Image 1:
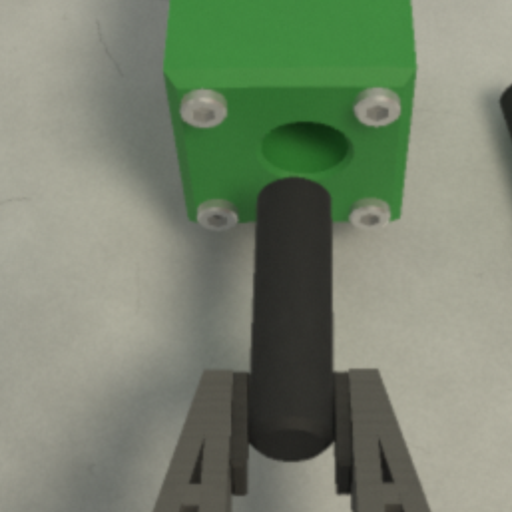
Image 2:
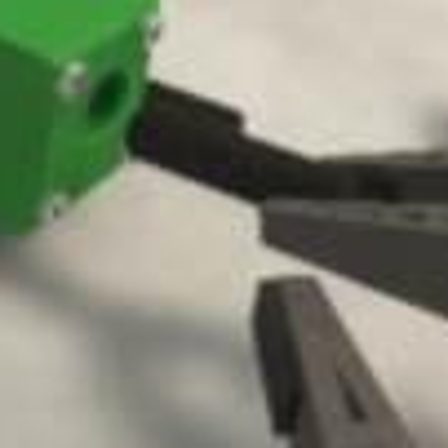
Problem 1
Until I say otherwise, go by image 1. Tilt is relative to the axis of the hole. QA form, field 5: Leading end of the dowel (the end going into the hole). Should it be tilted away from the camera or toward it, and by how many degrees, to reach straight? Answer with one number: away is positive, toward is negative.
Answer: -6°

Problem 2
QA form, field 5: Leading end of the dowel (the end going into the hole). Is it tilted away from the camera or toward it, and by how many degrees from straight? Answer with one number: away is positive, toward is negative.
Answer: 6°

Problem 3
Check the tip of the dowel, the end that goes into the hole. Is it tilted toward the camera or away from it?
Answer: Away from it

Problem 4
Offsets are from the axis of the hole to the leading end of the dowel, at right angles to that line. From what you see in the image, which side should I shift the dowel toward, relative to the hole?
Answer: The right
